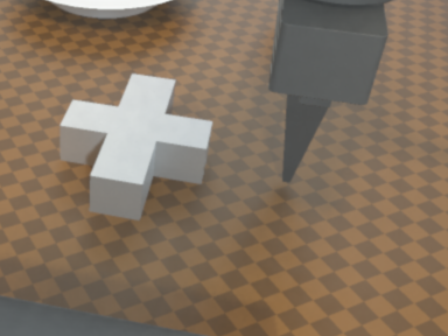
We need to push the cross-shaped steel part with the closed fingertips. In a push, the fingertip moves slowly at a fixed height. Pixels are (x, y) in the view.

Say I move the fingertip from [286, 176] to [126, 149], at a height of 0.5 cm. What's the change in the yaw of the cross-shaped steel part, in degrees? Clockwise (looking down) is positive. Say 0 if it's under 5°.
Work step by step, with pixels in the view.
In the view, it goes mostly left.
The center of mass is at [135, 141]. Projected to the push's height, it's at [134, 150].
The push's line passes through the center of mass.
Pushing left, through the center of mass, slides it with almost no turn.
Answer: 0
